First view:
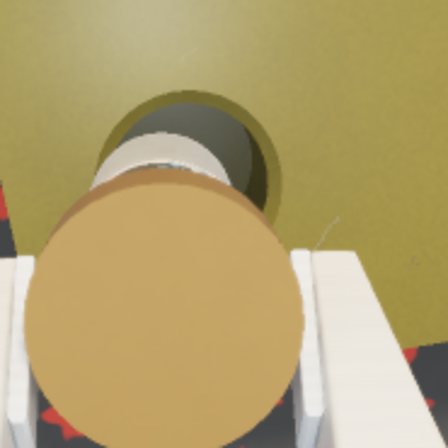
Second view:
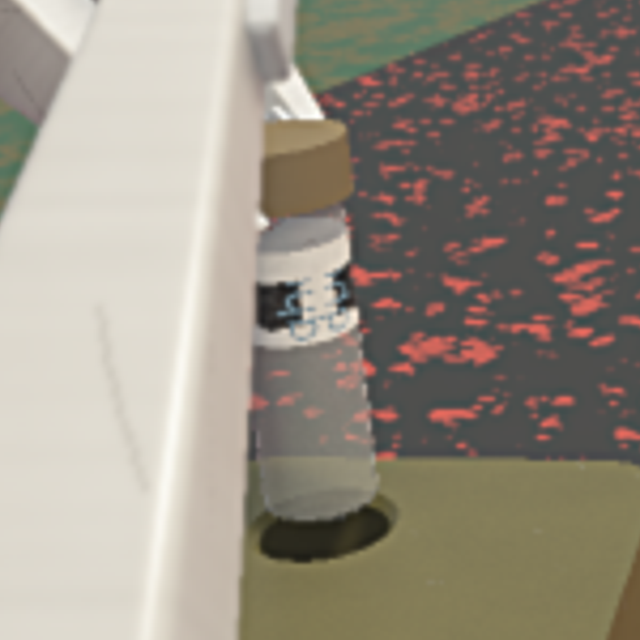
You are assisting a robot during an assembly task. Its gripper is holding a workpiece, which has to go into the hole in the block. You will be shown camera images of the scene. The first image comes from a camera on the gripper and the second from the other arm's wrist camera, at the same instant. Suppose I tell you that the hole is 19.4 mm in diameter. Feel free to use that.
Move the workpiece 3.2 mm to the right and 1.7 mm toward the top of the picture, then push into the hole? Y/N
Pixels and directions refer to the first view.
Yes. It's already straight, so go ahead.
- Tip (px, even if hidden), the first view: (161, 205)
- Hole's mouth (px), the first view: (188, 188)
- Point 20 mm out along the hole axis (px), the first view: (194, 216)
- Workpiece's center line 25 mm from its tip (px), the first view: (162, 246)
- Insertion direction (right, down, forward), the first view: [0.01, -0.34, 0.94]
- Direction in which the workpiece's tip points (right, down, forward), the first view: [0.02, -0.33, 0.94]
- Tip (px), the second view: (322, 499)
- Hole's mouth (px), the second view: (323, 524)
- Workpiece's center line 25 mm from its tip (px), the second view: (301, 340)
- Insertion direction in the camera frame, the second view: [0.11, 0.97, 0.20]
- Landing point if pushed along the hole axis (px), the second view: (323, 512)
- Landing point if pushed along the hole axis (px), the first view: (161, 203)
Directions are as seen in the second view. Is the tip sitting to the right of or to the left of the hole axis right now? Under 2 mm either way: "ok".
ok
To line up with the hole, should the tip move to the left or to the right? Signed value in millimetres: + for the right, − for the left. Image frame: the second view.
-0.3
